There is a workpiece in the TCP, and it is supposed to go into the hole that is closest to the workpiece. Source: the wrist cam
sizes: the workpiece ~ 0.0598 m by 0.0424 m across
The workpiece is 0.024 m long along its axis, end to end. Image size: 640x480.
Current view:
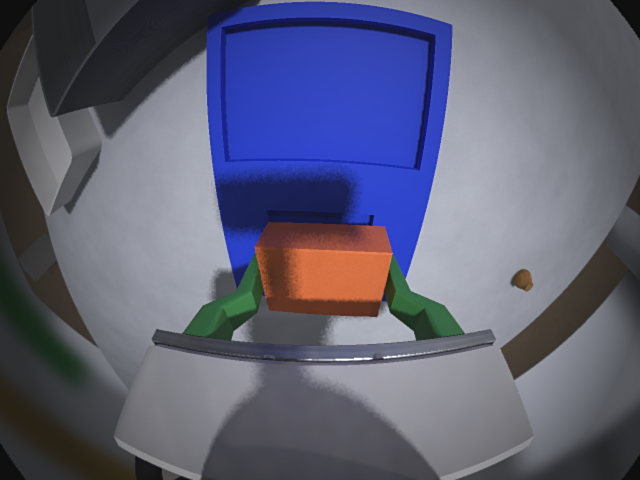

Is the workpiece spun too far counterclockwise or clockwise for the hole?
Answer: Counterclockwise
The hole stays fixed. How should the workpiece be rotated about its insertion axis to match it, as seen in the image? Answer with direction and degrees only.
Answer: clockwise 2 degrees
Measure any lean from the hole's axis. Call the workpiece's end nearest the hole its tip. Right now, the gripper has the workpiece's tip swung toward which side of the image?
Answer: Right
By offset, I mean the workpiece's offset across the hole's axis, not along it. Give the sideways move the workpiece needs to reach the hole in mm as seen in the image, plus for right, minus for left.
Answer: -5 mm
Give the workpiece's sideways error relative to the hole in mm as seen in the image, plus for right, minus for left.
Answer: +5 mm
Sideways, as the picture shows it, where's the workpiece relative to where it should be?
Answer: Too far right
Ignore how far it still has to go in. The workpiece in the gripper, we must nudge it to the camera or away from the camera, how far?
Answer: Away from the camera, 3 mm.
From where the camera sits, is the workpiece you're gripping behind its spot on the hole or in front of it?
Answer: In front
